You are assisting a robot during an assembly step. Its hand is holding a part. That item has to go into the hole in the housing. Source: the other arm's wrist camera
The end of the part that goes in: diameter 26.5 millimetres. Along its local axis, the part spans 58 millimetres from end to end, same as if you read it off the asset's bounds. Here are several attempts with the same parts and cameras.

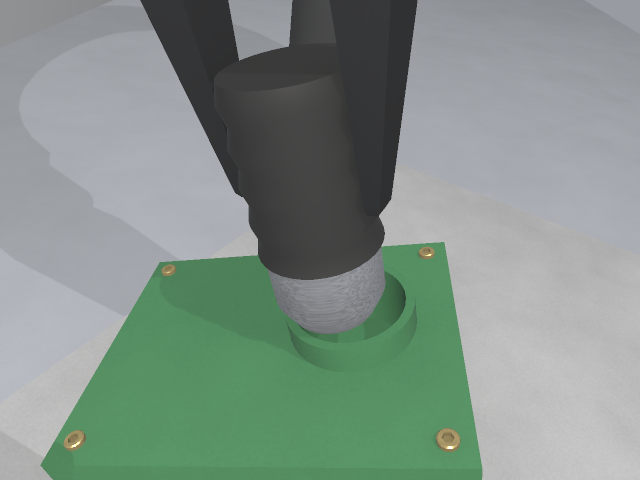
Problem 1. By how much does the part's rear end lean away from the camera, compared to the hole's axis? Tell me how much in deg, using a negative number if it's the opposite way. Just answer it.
0
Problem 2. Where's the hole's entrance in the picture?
(348, 300)
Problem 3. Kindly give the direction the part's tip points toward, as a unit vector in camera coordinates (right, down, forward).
[0.16, 0.81, 0.56]
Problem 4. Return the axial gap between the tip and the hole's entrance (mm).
0.1 mm

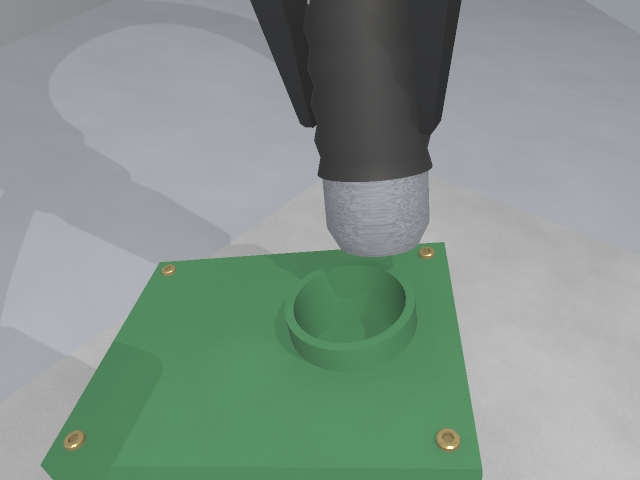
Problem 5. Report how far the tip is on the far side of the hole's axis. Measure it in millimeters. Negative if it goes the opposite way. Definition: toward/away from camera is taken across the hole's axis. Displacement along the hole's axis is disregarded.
15.1
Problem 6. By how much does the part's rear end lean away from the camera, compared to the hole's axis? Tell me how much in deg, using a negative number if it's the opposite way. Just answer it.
16
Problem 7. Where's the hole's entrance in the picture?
(348, 300)
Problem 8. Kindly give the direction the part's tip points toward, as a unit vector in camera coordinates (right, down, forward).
[0.10, 0.94, 0.32]
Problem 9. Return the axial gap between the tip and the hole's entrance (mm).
5.2 mm

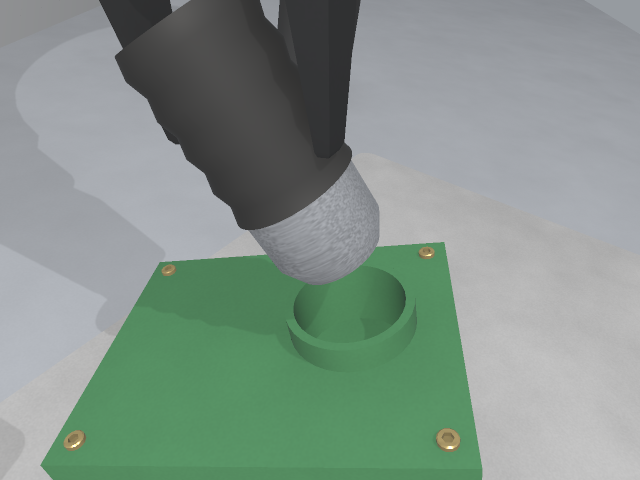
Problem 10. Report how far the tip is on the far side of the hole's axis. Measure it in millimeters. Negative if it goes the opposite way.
-0.1
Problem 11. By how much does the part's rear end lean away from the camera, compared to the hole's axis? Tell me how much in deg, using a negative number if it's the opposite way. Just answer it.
5
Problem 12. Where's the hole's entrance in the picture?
(348, 300)
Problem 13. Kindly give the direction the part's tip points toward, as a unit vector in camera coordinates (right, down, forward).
[0.51, 0.74, 0.44]
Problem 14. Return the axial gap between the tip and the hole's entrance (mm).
15.1 mm

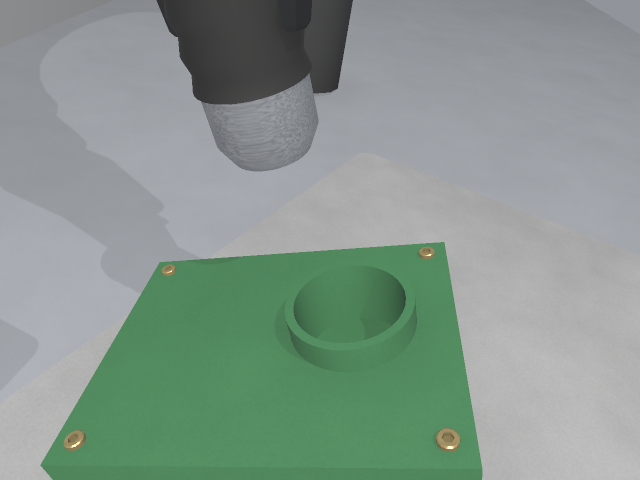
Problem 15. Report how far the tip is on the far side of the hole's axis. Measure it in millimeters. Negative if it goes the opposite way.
29.1
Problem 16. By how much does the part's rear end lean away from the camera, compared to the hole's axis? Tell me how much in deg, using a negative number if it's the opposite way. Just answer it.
-5
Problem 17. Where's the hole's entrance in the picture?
(348, 300)
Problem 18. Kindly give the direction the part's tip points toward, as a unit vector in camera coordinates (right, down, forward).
[0.18, 0.76, 0.63]
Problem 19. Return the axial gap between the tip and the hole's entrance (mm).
30.5 mm

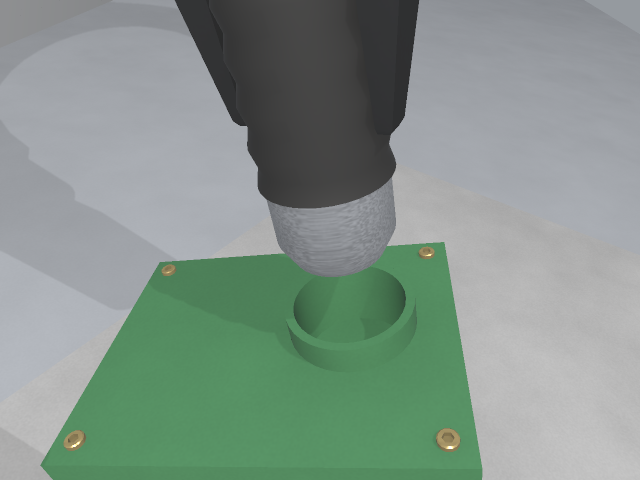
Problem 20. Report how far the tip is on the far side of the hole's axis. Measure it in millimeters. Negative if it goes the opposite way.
0.0
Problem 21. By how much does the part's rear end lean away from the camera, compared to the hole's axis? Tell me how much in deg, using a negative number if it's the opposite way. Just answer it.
0
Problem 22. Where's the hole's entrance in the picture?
(348, 300)
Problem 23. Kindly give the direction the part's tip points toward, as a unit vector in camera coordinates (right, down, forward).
[0.16, 0.81, 0.56]
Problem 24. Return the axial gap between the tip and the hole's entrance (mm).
16.3 mm

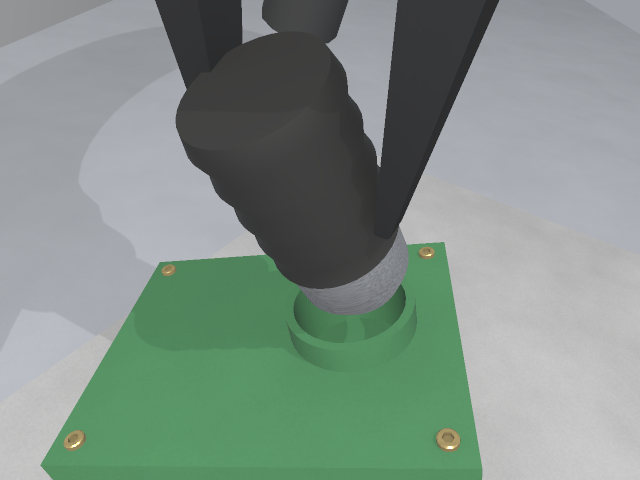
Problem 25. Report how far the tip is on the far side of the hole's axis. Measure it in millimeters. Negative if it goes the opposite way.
1.8
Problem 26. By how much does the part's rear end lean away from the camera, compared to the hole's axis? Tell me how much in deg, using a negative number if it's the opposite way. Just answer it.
-17
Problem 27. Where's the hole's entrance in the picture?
(348, 300)
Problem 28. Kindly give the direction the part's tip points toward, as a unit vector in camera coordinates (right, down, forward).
[0.35, 0.56, 0.75]
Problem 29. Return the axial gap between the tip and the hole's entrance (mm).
5.8 mm

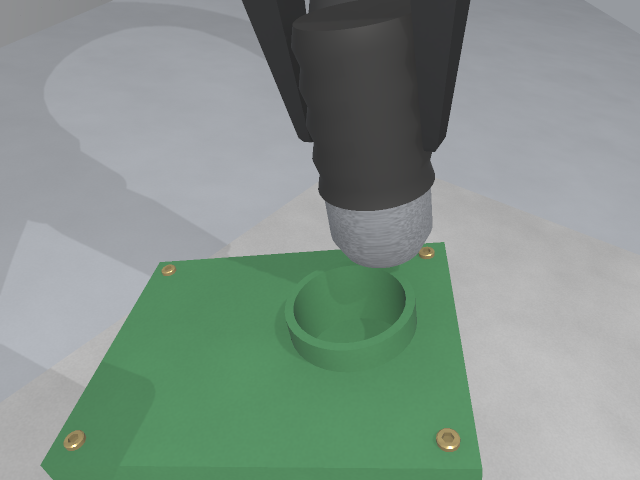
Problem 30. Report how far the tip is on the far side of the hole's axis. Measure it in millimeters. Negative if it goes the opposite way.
17.0
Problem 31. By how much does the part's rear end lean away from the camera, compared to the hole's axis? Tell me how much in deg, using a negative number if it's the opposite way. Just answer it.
0
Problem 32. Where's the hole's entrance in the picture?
(348, 300)
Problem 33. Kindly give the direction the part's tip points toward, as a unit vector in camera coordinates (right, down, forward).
[0.16, 0.81, 0.56]
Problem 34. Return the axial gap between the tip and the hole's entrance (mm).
3.4 mm
